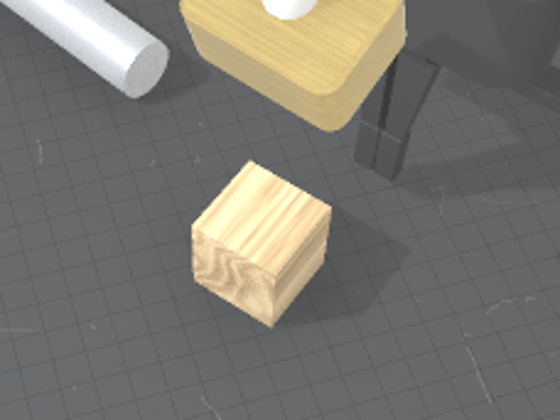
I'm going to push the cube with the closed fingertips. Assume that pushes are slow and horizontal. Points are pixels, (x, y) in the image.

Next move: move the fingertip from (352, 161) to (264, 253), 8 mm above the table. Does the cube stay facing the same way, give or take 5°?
Yes.
